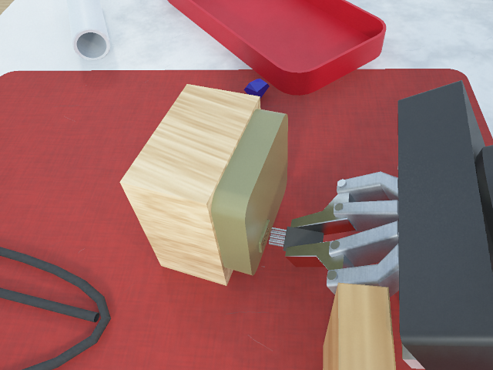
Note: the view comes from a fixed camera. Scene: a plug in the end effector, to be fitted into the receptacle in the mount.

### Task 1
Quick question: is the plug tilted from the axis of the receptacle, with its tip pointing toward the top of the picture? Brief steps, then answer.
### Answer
Tip at (270, 235)
20 mm back along its center line: (308, 242)
If it were straight, that would be at (308, 245)
The difference has a component of 3.0 px toward the top of the picture
At about 1.98 px/mm, that's 3.0 / 1.98 = 1.5 mm
Its rear end leans asin(1.5 / 20) = 4° that way, so its tip points toward the bottom of the picture
Answer: no

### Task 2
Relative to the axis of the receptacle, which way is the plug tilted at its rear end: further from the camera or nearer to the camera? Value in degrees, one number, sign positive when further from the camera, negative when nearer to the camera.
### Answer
6

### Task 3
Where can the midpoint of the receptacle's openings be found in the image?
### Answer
(265, 236)

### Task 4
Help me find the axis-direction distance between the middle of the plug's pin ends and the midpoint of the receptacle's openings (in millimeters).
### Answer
2.1 mm

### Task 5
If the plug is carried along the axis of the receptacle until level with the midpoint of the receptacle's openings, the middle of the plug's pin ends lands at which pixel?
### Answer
(266, 234)

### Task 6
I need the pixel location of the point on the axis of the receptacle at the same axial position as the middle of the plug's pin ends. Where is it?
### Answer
(269, 237)
